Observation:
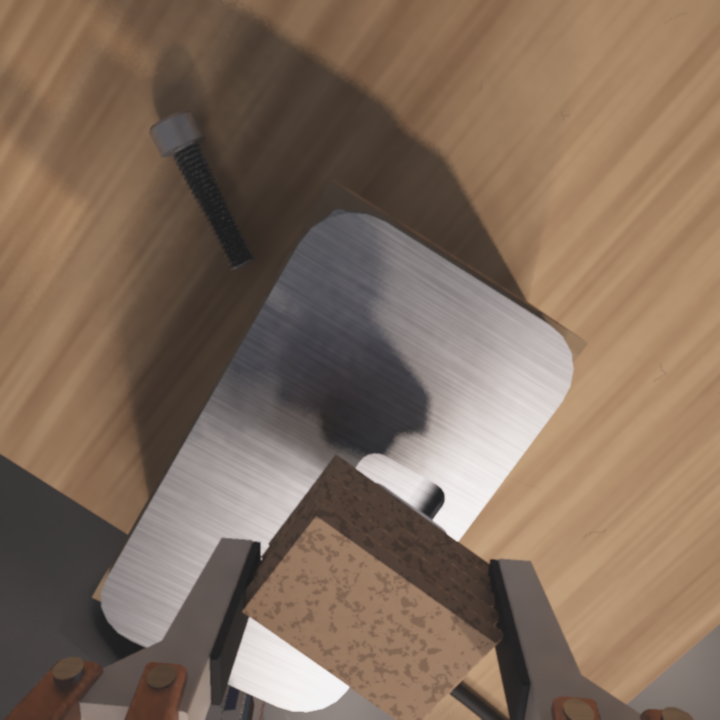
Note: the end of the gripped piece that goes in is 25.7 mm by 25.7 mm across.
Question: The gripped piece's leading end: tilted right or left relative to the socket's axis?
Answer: right

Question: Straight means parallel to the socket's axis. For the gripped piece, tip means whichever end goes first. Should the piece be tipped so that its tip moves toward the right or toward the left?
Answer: Its tip should move toward the left.

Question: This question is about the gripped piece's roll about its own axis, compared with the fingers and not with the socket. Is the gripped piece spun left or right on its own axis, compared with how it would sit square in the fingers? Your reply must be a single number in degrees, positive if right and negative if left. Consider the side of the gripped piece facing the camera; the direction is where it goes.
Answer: 31.9

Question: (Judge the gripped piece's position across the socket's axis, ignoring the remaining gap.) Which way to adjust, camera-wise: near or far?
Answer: Far.

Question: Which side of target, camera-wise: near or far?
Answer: Near.

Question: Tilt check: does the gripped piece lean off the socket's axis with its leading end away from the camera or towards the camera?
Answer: away

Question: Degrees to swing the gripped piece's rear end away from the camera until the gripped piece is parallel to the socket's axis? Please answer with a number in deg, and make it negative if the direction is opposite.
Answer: 4.2

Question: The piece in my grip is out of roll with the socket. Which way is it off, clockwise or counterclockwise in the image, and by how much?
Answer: Clockwise, by 3.4°.

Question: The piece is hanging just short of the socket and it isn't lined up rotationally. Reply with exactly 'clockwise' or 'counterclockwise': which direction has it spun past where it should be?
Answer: clockwise

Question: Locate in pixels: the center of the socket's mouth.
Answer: (385, 508)

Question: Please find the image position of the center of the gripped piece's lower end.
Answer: (382, 541)

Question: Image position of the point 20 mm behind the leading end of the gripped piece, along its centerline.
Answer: (372, 590)

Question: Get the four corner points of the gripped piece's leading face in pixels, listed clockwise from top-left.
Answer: (370, 476), (453, 535), (393, 602), (314, 546)

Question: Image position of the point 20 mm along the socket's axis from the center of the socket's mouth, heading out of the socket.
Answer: (390, 552)

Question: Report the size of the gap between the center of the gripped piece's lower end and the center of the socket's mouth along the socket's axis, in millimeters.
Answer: 17.1

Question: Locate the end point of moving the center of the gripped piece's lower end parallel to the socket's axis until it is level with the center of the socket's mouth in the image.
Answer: (378, 504)
